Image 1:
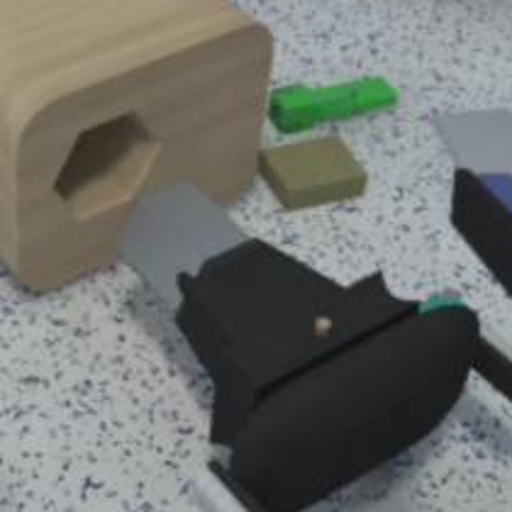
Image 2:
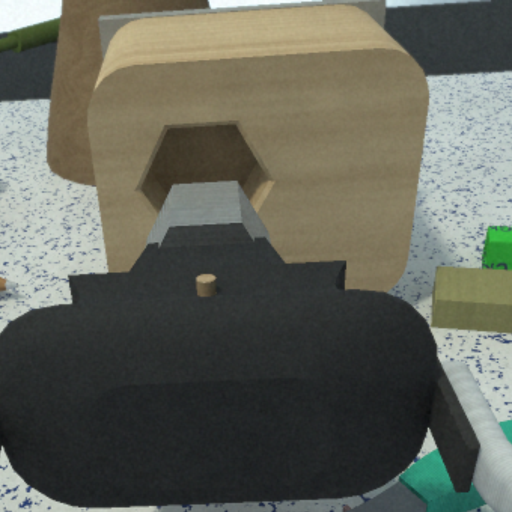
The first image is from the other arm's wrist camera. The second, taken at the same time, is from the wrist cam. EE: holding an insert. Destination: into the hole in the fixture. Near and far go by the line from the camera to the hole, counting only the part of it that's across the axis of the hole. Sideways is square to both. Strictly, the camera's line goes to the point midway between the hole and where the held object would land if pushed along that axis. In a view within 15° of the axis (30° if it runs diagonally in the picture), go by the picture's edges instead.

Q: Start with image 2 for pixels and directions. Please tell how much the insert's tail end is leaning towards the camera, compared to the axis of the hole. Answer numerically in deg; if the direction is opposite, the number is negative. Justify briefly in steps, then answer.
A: Leading end at [207, 233]
50 mm back along its center line: [210, 366]
If it were straight, that would be at [217, 376]
The difference has a component of 9.8 px towards the camera
At about 5.8 px/mm, that's 9.8 / 5.8 = 1.7 mm
Its tail end leans asin(1.7 / 50) = 2° that way, so its leading end points away from the camera
Answer: 2
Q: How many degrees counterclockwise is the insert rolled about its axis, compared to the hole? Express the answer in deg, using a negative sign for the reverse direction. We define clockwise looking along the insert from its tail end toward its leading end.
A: 0
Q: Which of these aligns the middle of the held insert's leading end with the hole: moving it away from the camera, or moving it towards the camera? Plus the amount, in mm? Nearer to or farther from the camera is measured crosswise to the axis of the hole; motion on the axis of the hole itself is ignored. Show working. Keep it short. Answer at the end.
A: Image 2: leading end at [207, 233], hole at [204, 186]
Image 1: leading end at [159, 225], hole at [107, 166]
Let g be the gap along the axis, d the offset away from image 2's camera, and s the offset to the right in image 2
s ≈ -0.1 mm
In image 2 it looks 8.8 mm out along the axis: 0.34 g + 0.94 d = 8.8
In image 1 it looks 16.3 mm out along the axis: 0.79 g + 0.51 d + 0.34 s = 16.3
Solving: g = 19.1 mm, d = 2.5 mm
Answer: towards, 2.5 mm
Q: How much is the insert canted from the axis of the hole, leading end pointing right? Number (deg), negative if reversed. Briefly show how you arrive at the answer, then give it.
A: Leading end at [207, 233]
50 mm back along its center line: [210, 366]
If it were straight, that would be at [217, 376]
The difference has a component of 5.8 px left
At about 6.92 px/mm, that's 5.8 / 6.92 = 0.8 mm
Its tail end leans asin(0.8 / 50) = 1° that way, so its leading end points right
Answer: 1
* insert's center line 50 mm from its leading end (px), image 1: [317, 376]
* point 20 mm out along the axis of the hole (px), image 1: [162, 219]
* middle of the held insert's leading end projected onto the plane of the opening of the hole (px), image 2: [205, 197]
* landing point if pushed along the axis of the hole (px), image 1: [107, 174]
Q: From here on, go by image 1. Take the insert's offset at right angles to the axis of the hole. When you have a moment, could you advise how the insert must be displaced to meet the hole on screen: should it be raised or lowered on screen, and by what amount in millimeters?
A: Raised, 1.3 mm
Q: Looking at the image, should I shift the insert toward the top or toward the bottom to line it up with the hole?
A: Shift it toward the top of the image.
